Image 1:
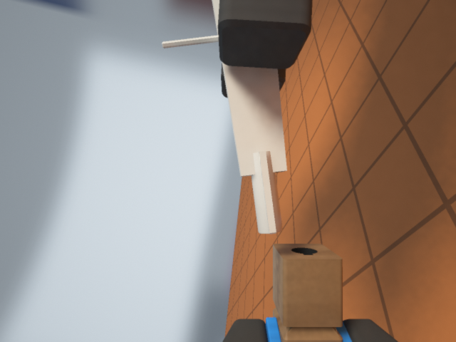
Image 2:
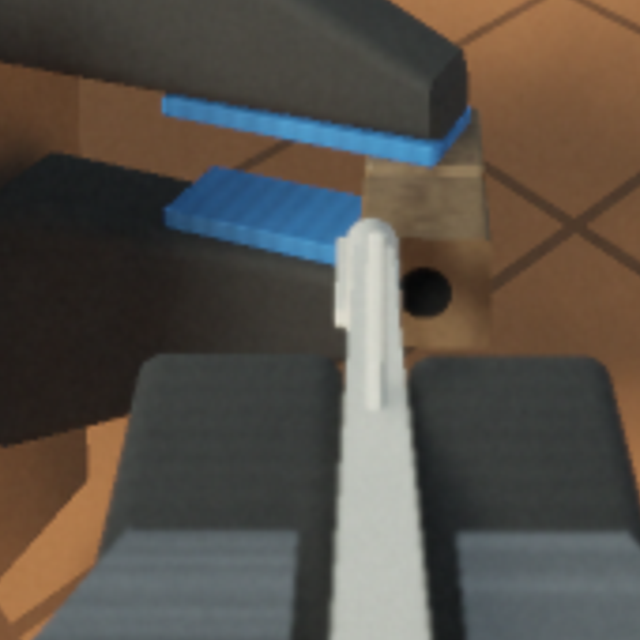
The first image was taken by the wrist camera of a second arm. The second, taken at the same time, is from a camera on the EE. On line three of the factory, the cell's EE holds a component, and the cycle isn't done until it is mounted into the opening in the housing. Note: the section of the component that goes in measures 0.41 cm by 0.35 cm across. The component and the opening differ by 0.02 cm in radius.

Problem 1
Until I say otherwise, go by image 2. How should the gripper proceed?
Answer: Swing the component's back end 2° to the left and 7° further from the camera, pivoting on its tip. Shift the component 3.8 mm to the right and 5.7 mm further from the camera. Then guide it straight in.
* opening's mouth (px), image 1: [304, 250]
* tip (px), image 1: [270, 231]
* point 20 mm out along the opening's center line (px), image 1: [303, 123]
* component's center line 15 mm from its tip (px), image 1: [257, 128]
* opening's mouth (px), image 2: [424, 293]
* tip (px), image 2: [371, 242]
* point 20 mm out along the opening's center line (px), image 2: [423, 485]
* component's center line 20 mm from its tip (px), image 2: [373, 391]
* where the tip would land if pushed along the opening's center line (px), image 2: [373, 215]
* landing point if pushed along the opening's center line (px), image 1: [270, 257]
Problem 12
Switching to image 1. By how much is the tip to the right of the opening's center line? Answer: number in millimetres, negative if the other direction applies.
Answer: -4.9
